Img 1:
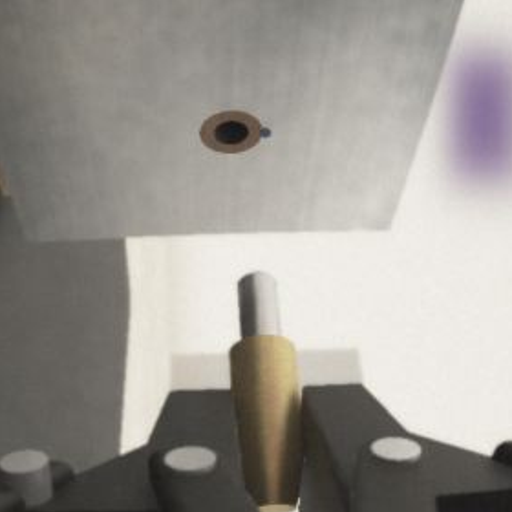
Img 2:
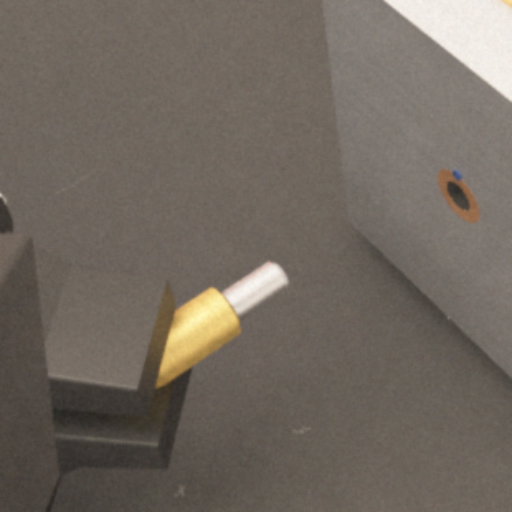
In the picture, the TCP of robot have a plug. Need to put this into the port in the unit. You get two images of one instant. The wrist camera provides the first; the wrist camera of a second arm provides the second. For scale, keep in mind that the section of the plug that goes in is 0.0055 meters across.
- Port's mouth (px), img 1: (231, 132)
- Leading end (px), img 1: (256, 278)
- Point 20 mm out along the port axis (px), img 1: (238, 228)
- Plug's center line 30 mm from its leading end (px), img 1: (272, 491)
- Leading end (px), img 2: (281, 273)
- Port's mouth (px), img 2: (458, 196)
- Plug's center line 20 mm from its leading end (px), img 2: (177, 342)
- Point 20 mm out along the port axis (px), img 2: (367, 259)
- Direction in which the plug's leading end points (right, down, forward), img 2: [0.78, -0.49, 0.38]
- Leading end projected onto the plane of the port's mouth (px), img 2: (434, 169)
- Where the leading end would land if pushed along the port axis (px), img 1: (241, 107)

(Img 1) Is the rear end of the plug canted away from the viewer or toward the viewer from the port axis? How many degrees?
0°

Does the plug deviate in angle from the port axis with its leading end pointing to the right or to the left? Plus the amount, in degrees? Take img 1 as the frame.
0°

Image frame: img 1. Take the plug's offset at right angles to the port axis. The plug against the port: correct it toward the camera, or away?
away

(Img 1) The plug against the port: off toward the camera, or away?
toward the camera
